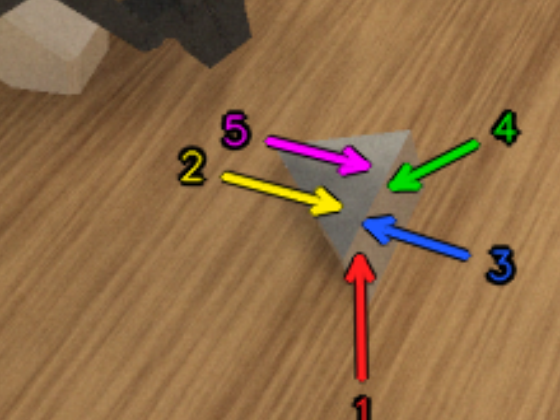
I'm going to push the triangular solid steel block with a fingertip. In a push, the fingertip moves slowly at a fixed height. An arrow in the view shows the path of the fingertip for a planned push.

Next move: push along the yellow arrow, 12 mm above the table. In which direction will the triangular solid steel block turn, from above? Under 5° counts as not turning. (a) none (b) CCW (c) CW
c
